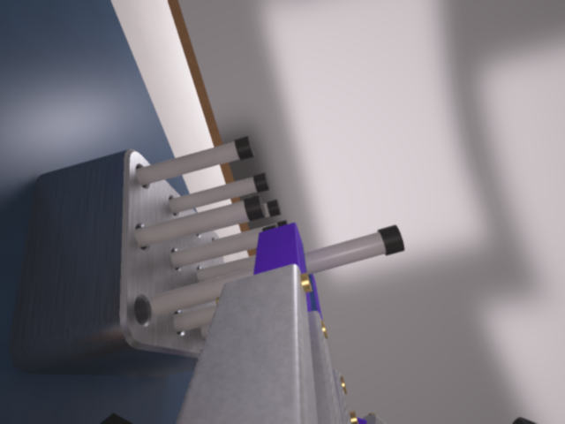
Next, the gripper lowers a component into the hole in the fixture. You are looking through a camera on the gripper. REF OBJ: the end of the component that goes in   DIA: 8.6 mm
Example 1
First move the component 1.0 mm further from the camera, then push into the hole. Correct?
Not yet. That move goes the wrong way. Move the component 1.0 mm nearer to the camera. Then push it straight in.
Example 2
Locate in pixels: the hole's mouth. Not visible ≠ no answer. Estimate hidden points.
[143, 310]
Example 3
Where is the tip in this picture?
[155, 305]
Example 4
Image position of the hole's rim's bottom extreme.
[145, 324]
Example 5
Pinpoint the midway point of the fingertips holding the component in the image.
[287, 258]
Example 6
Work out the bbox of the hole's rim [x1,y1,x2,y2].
[135, 296, 150, 324]
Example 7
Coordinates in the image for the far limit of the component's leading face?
[160, 304]
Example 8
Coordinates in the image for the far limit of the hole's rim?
[150, 308]
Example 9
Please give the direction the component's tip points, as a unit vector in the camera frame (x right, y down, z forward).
[-0.95, 0.28, 0.11]
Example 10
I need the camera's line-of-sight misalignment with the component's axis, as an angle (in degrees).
61
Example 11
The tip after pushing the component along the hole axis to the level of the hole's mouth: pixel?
[144, 308]
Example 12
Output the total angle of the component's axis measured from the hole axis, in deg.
2
